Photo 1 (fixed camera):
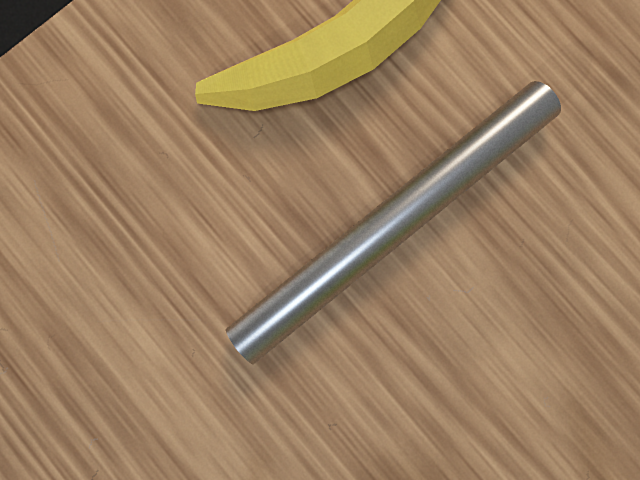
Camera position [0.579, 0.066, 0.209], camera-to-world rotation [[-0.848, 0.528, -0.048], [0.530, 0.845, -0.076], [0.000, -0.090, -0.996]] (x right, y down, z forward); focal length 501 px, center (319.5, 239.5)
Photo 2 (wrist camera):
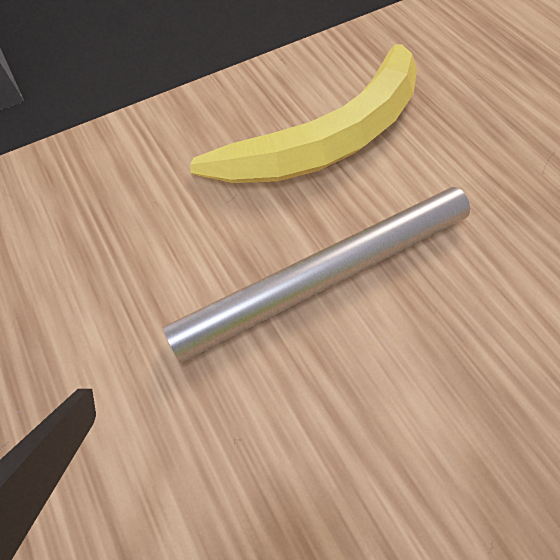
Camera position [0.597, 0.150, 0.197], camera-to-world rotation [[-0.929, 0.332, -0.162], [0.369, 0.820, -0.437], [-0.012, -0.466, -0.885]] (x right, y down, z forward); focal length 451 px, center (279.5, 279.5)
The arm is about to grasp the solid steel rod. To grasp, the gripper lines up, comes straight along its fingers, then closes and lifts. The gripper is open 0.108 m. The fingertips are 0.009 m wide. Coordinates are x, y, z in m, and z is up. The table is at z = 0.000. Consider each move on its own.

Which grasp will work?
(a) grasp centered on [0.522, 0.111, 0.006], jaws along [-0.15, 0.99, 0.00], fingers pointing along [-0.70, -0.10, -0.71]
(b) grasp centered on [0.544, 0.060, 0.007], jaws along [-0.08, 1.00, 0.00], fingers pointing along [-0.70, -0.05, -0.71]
(b)

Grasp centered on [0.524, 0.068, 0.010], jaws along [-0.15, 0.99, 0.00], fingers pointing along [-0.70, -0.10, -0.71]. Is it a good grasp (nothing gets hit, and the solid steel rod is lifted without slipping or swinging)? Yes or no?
Yes
